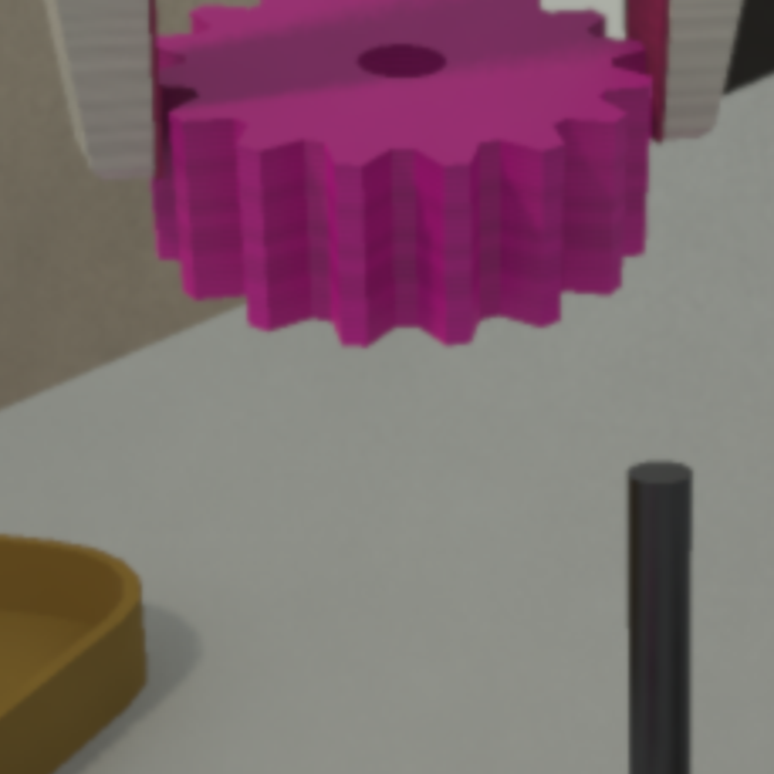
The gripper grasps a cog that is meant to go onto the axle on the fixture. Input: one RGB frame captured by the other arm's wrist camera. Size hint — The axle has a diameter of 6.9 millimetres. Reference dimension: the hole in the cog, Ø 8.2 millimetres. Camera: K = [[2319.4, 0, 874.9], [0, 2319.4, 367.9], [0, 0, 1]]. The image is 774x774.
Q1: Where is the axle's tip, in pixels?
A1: (659, 472)

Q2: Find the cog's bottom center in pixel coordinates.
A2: (405, 230)

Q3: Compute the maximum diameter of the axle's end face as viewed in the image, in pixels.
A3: 65 px

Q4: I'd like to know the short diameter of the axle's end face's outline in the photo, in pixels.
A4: 23 px

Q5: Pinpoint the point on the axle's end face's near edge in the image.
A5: (661, 483)

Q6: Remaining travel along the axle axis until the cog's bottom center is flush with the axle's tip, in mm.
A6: 29.6 mm

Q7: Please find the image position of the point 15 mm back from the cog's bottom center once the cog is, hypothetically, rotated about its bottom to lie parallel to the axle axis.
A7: (400, 76)

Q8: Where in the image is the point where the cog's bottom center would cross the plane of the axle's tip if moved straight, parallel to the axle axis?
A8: (415, 517)

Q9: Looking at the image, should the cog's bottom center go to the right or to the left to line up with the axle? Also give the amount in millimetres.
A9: Right, 25.1 mm

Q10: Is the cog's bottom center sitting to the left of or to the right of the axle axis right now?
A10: Left

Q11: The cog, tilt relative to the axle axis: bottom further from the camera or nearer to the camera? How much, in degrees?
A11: Further, 12 deg

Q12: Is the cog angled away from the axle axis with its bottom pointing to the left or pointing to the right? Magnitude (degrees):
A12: Left, 1 deg

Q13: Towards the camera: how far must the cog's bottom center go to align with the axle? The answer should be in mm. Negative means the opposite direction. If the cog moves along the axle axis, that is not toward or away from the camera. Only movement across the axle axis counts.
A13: -11.5

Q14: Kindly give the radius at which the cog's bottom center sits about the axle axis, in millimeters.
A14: 27.6 mm
